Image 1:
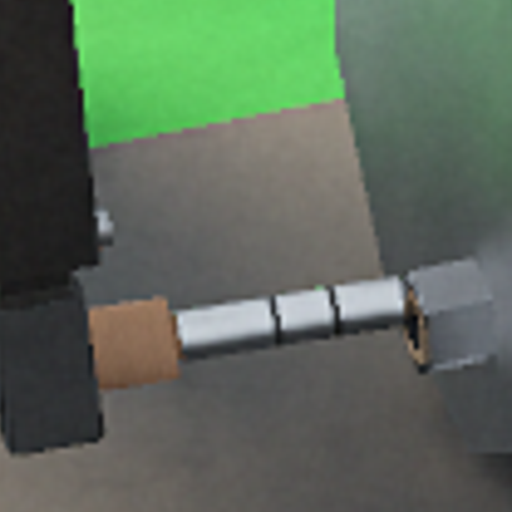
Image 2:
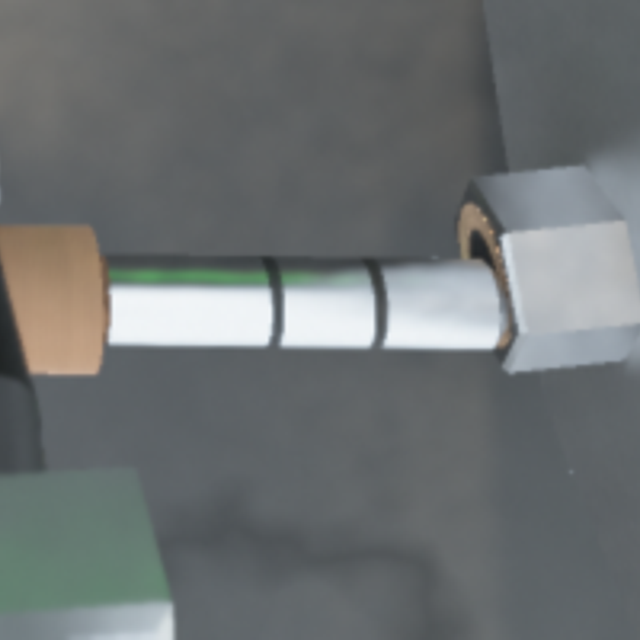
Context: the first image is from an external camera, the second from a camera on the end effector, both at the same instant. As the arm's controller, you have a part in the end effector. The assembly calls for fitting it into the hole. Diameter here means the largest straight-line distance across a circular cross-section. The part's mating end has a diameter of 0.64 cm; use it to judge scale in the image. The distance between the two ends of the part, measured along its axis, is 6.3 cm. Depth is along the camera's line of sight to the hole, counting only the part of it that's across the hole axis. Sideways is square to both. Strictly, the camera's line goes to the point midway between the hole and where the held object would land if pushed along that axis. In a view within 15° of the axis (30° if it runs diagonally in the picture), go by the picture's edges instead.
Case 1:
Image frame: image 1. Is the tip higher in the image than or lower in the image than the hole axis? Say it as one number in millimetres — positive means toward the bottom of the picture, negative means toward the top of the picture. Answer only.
-3

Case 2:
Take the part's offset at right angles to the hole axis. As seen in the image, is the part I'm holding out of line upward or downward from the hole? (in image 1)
upward

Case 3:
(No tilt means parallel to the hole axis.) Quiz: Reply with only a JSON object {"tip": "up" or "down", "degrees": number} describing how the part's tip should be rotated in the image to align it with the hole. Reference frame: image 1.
{"tip": "up", "degrees": 3}

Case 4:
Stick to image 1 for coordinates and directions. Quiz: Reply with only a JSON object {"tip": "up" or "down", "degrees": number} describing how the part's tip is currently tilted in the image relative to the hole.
{"tip": "down", "degrees": 3}

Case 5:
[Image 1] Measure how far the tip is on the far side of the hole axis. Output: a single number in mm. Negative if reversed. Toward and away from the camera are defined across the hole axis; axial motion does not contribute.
-1

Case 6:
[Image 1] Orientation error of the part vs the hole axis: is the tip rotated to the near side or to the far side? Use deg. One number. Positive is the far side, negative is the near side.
-8

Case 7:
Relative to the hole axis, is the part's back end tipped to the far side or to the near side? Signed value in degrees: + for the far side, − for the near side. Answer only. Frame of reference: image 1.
8
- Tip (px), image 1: (406, 300)
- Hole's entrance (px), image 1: (412, 324)
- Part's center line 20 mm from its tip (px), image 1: (250, 325)
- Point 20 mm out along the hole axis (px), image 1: (262, 357)
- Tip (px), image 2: (495, 304)
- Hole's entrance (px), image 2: (484, 274)
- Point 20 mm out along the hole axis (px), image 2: (221, 303)
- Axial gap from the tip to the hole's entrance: 0 mm
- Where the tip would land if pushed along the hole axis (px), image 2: (501, 303)
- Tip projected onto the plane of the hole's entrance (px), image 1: (410, 299)
